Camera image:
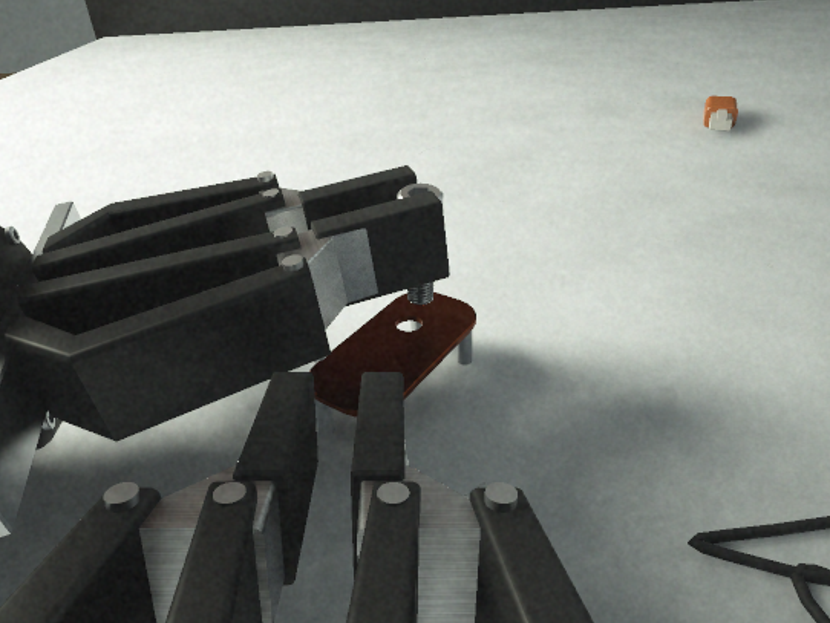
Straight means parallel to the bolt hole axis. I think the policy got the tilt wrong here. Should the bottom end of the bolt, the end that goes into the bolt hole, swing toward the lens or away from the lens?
toward

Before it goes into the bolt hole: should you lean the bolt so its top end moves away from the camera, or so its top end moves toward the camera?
away

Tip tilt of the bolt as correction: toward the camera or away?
As correction, the tip should be tilted 6° toward the camera.

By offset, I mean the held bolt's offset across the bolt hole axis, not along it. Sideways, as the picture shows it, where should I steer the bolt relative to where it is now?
Further left

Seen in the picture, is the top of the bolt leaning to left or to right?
right

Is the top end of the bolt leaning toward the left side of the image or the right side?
Right side

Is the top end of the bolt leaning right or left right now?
Right
